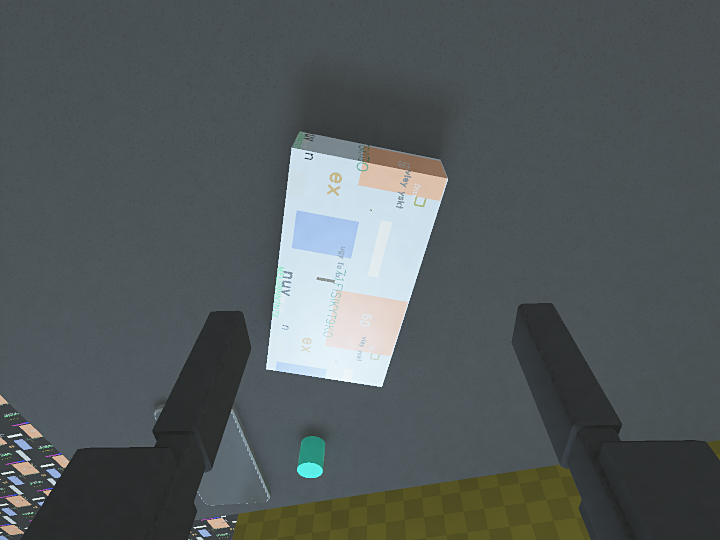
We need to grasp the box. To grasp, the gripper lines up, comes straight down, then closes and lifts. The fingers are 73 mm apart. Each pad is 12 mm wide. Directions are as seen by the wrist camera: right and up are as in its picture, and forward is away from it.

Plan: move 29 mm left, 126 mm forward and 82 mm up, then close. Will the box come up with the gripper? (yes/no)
no

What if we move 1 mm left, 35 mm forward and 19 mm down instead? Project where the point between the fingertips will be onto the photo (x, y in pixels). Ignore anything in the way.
(373, 369)

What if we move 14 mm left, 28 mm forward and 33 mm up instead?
(333, 219)

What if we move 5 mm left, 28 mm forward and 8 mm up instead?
(362, 292)

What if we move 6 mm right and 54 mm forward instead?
(389, 309)

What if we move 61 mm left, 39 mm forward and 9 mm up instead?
(205, 288)
